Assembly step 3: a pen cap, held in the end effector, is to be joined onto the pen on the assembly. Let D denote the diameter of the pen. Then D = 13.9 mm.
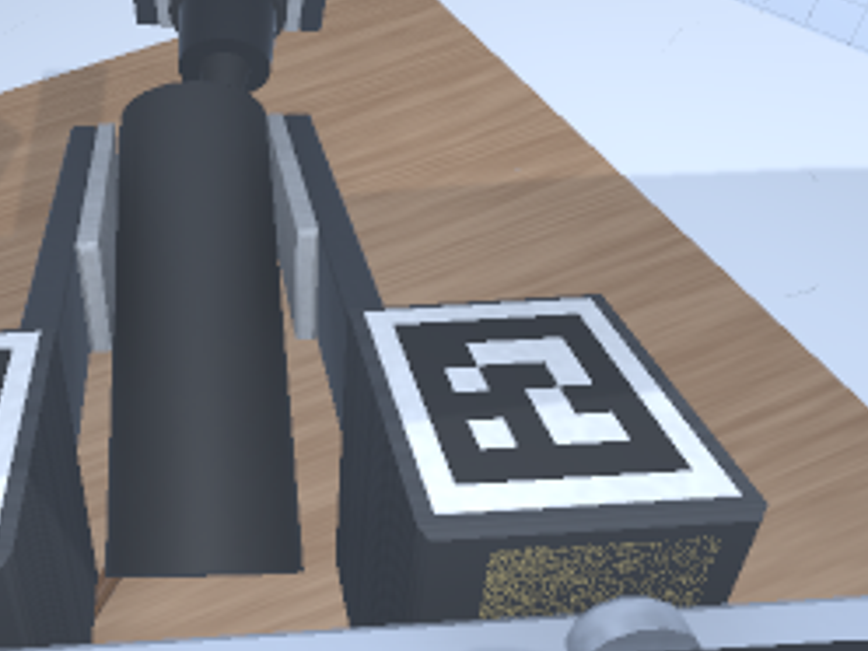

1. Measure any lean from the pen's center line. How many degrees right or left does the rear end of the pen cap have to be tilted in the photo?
5° left.
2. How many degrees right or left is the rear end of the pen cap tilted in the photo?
5° right.
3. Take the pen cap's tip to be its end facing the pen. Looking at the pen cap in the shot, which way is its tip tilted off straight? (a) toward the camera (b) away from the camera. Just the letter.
a
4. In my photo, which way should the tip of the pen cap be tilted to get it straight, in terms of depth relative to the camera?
Away from the camera
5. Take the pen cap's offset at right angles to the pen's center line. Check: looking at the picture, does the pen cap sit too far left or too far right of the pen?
Too far left
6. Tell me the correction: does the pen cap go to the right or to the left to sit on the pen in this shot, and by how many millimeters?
To the right, 3.5 millimeters
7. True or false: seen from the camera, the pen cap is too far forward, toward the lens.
True
